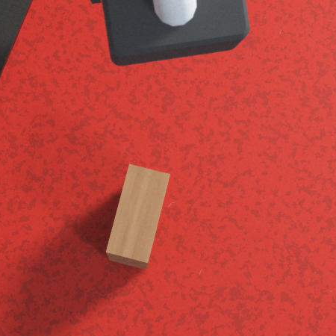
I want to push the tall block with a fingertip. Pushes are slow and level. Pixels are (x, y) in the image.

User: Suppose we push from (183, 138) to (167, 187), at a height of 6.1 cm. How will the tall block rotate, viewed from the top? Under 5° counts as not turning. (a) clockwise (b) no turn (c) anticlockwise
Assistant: a
